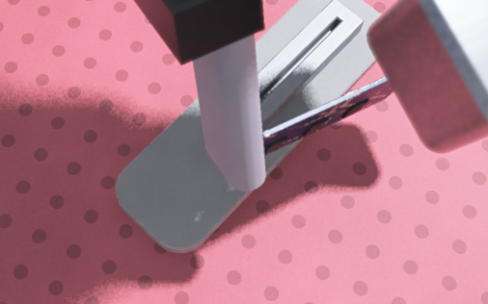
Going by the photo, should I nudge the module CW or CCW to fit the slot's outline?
Nudge it 19° CCW.

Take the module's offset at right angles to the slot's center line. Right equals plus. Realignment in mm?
-12.6 mm

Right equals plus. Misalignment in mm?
12.6 mm

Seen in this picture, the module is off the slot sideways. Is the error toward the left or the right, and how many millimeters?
Toward the right, 12.6 mm

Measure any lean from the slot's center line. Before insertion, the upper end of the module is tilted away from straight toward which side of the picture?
Right

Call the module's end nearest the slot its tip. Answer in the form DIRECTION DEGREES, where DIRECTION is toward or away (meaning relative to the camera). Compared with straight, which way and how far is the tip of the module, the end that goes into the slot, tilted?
away 3

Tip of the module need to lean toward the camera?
Yes

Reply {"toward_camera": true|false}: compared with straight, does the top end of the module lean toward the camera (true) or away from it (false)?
{"toward_camera": true}

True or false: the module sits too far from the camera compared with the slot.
False
